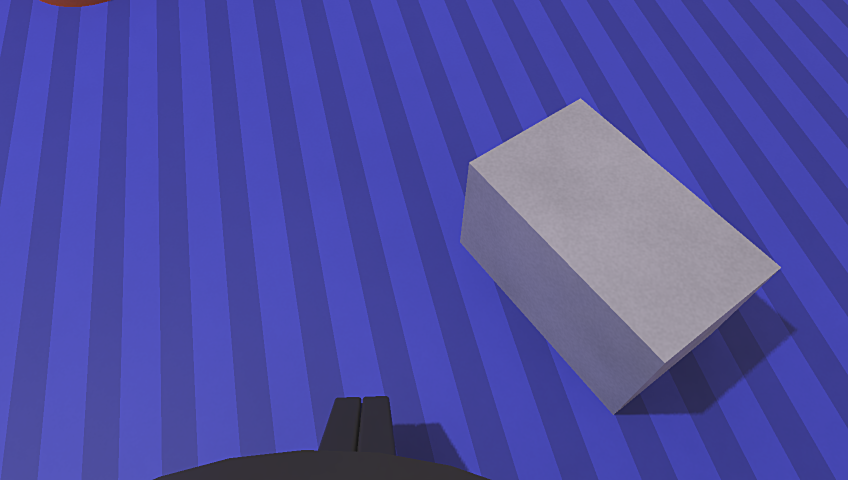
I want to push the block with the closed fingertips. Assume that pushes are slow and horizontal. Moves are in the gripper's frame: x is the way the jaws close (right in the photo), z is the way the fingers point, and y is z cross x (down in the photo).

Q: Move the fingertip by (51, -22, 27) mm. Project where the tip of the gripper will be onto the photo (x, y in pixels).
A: (578, 271)

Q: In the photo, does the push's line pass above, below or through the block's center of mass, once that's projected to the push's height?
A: Through it

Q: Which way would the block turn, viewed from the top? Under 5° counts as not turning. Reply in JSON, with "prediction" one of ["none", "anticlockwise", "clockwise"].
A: {"prediction": "none"}
